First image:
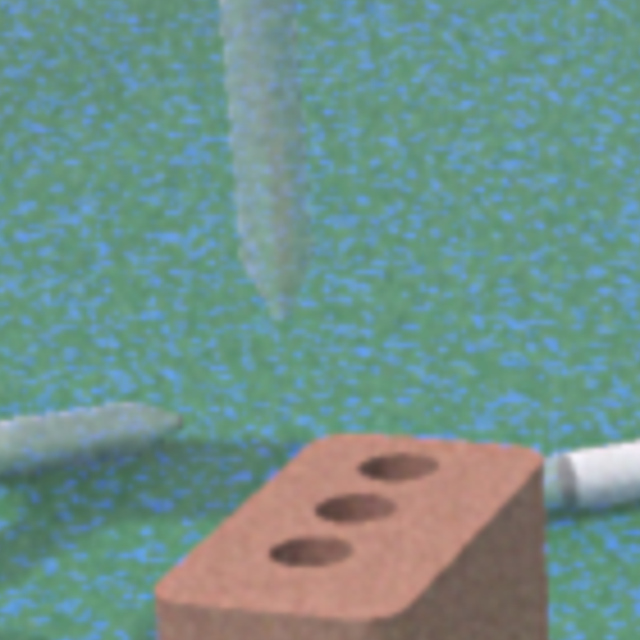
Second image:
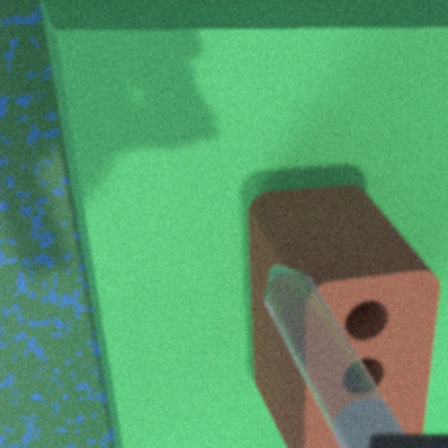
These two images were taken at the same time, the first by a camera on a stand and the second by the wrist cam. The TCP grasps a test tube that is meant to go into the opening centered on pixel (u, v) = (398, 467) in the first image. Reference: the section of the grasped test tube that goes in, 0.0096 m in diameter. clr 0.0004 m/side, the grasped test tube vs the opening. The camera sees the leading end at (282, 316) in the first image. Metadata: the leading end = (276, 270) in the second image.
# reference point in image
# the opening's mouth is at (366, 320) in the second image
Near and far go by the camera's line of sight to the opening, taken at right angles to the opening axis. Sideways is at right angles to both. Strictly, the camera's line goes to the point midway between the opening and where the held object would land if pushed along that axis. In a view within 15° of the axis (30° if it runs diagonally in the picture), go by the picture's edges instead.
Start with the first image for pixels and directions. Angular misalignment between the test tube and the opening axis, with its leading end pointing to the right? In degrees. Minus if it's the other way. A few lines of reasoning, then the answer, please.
Leading end at (282, 316)
30 mm back along its center line: (265, 101)
If it were straight, that would be at (269, 99)
The difference has a component of 4.7 px to the left
At about 7.68 px/mm, that's 4.7 / 7.68 = 0.6 mm
Its tail end leans asin(0.6 / 30) = 1° that way, so its leading end points to the right
Final answer: +1
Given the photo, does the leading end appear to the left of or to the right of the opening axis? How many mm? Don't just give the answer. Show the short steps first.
Leading end at (282, 316), opening at (398, 467)
Gap along the axis ≈ 11.7 mm
Pushed straight in, it lands at (286, 398)
Its miss has a component of 107.6 px to the left
Scale that way ≈ 7.64 px/mm
Offset = 107.6 / 7.64 = 14.1 mm
Final answer: left, 14.1 mm
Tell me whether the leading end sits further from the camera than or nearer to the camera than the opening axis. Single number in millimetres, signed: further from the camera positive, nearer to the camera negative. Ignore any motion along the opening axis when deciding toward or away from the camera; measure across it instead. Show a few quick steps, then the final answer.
The first image: leading end at (282, 316), opening at (398, 467)
The second image: leading end at (276, 270), opening at (366, 320)
Let g be the gap along the axis, d the offset away from the first image's camera, and s the offset to the right in the first image
s ≈ -14.1 mm
In the first image it looks 21.0 mm out along the axis: 0.94 g + 0.34 d = 21.0
In the second image it looks -17.3 mm out along the axis: 0.63 g - 0.77 d + 0.14 s = -17.3
Solving: g = 11.7 mm, d = 29.5 mm
Final answer: +29.5
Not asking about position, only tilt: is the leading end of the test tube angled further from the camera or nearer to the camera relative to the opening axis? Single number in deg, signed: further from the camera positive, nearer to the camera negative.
+1
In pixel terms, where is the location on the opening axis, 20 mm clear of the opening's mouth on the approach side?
(391, 320)
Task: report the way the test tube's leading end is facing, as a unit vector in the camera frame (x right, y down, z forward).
[0.02, 0.93, 0.36]
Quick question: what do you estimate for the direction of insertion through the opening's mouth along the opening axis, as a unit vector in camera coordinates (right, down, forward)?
[0.00, 0.94, 0.34]
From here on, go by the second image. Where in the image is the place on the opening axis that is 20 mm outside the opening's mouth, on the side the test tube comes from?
(401, 370)
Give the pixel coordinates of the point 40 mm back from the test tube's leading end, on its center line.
(348, 397)
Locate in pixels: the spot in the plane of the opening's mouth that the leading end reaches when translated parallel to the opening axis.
(259, 241)
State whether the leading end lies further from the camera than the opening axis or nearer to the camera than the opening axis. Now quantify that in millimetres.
nearer, 31.2 mm
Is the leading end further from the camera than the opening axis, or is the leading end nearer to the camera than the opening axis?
nearer
